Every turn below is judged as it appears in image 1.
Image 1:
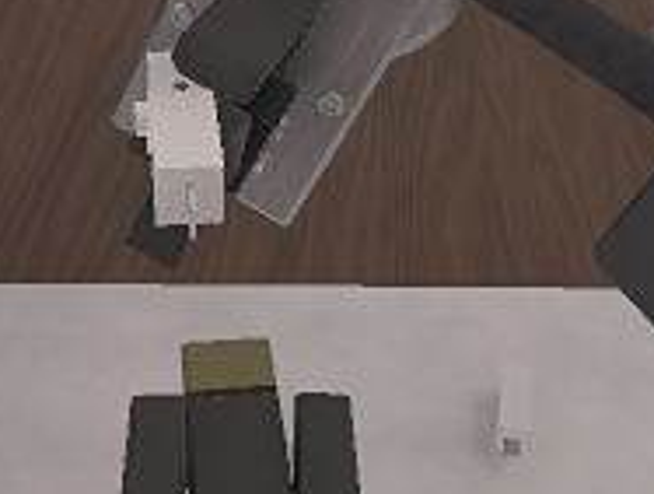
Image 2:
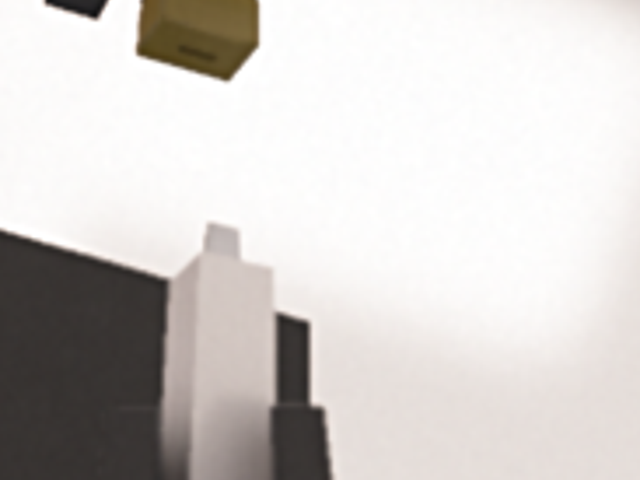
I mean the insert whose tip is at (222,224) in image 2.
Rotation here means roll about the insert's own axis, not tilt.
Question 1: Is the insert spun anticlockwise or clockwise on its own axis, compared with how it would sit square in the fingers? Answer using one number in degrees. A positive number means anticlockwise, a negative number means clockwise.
24

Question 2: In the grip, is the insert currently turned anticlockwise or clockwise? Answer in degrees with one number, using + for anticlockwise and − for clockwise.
24

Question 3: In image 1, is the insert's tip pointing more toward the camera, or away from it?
toward
